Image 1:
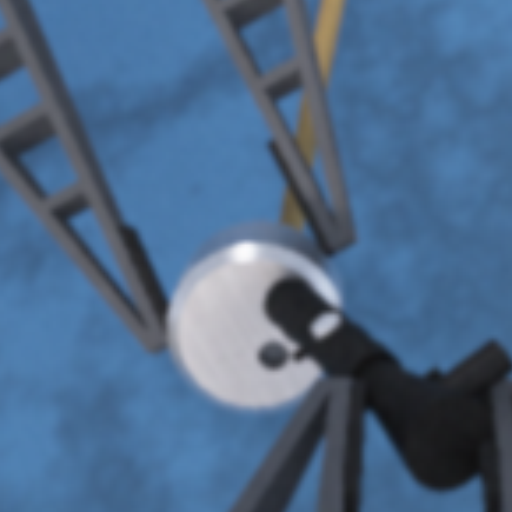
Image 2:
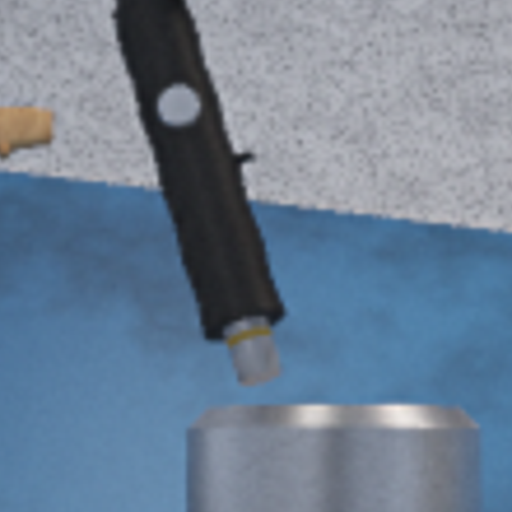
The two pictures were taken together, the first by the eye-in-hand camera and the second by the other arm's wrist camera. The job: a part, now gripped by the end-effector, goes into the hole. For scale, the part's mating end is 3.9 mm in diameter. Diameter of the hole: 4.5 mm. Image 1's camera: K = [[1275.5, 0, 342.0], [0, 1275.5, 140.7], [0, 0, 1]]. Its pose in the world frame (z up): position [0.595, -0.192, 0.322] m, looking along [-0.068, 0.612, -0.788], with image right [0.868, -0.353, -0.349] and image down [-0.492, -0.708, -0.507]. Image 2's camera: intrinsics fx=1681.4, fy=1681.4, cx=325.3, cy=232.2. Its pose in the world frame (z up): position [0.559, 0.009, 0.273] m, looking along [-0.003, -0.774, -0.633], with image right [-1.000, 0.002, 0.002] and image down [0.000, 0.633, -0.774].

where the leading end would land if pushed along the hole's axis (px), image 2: (261, 406)
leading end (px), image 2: (261, 378)
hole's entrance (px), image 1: (273, 355)
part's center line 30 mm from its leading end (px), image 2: (167, 69)
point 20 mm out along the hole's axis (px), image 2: (327, 190)
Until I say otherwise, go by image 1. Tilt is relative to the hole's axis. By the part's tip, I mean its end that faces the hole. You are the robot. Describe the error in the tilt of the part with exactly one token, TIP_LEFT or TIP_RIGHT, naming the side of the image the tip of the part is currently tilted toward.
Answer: TIP_LEFT
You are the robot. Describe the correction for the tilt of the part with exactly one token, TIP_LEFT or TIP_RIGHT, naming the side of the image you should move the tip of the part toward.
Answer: TIP_RIGHT
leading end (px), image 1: (277, 293)
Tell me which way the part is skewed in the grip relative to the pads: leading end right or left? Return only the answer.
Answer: left
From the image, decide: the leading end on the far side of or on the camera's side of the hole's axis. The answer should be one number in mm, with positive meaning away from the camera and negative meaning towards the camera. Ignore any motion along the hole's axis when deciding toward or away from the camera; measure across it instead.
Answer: -10.0
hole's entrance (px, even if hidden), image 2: (327, 409)
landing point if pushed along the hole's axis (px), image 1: (278, 288)
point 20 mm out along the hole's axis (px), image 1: (268, 407)
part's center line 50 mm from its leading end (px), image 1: (426, 423)
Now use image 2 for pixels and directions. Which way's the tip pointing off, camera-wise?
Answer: Toward the camera.
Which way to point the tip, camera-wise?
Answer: Away from the camera.
